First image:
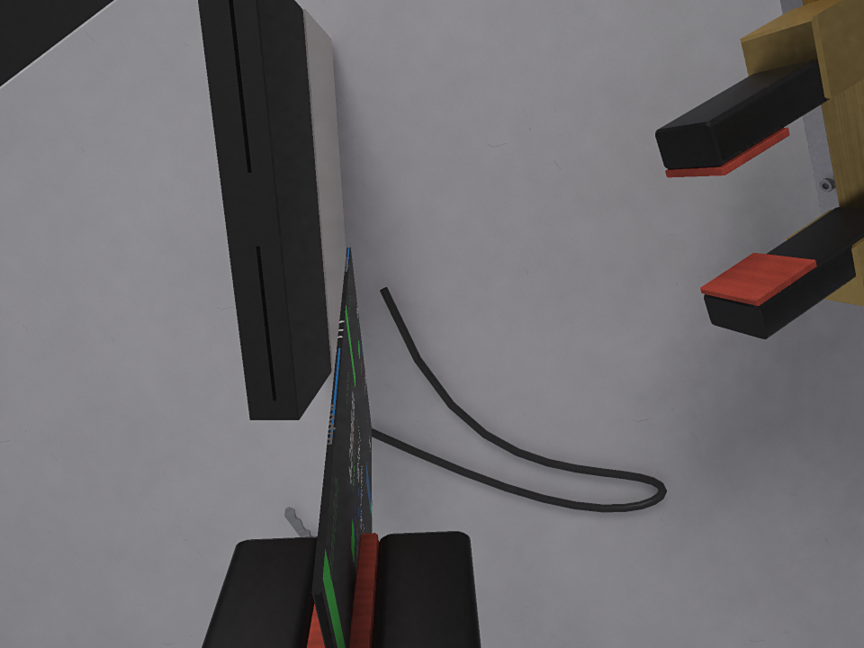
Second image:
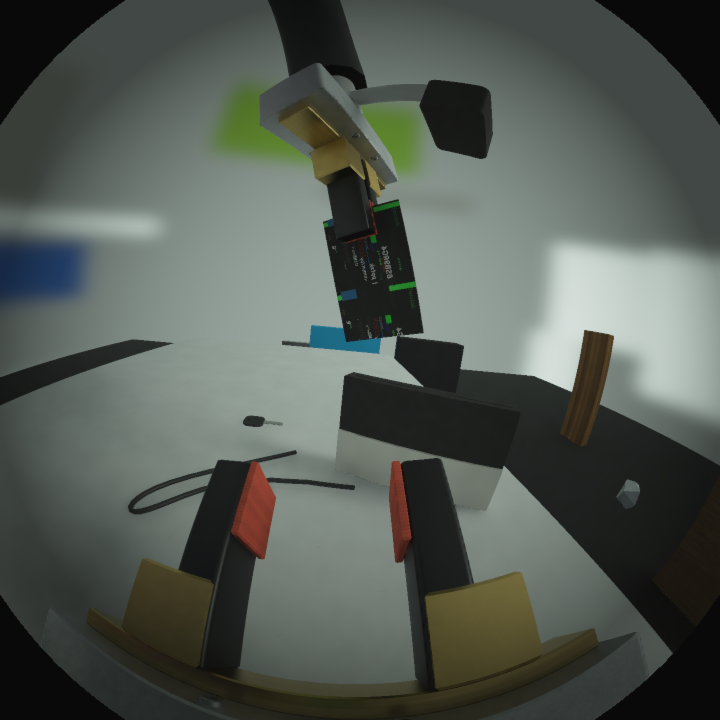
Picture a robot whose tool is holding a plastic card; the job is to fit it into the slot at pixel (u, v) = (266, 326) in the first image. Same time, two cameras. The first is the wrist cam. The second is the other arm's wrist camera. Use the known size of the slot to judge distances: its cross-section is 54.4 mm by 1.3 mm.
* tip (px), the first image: [360, 344]
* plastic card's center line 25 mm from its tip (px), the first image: [358, 405]
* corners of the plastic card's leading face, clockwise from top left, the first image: [347, 252], [351, 252], [371, 421], [367, 421]
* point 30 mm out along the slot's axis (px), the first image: [229, 354]
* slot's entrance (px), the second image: [386, 381]
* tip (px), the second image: [383, 337]
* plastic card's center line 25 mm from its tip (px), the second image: [376, 299]
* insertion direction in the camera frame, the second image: [-0.11, 0.98, 0.19]
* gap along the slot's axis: 40 mm
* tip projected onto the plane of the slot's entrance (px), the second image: [375, 395]
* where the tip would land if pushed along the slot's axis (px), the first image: [382, 309]
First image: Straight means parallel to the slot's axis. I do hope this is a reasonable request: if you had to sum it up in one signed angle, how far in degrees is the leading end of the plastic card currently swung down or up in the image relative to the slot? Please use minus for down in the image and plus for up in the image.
+14°
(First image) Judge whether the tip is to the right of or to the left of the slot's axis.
right
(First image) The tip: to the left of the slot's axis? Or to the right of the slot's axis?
right
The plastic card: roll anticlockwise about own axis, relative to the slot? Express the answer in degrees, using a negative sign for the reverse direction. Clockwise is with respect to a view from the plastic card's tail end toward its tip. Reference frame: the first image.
+1
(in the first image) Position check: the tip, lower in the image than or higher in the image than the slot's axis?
higher
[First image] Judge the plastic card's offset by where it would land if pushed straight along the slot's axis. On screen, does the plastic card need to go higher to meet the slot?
No
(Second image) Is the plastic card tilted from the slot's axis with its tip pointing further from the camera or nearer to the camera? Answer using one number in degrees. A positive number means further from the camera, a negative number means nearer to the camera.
+4
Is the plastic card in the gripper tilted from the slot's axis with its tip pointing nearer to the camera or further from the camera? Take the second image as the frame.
further
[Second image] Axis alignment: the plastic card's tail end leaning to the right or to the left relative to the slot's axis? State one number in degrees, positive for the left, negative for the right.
+17
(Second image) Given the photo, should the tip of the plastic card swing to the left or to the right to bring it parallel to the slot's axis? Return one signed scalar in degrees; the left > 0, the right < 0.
+17
